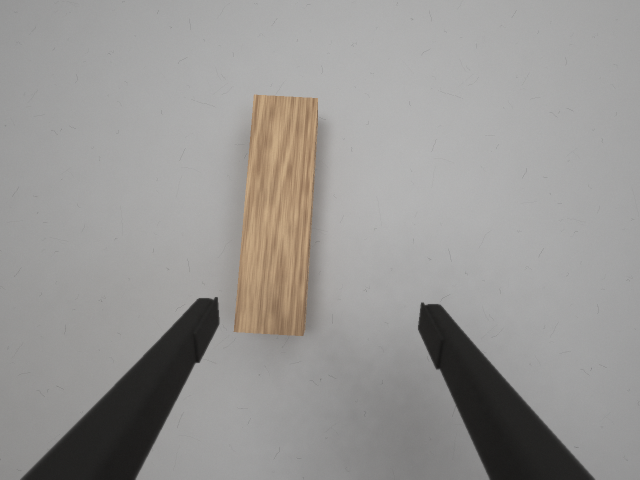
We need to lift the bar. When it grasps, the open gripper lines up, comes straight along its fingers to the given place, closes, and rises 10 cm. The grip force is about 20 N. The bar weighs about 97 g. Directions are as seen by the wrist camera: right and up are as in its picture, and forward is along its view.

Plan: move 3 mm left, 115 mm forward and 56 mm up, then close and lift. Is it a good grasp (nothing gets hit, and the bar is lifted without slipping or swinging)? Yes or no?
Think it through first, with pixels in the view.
Open fingertips: [264, 189] and [366, 192]
Their height above the table: 8 mm
Way in: a finger hits the bar at [256, 205].
Answer: No
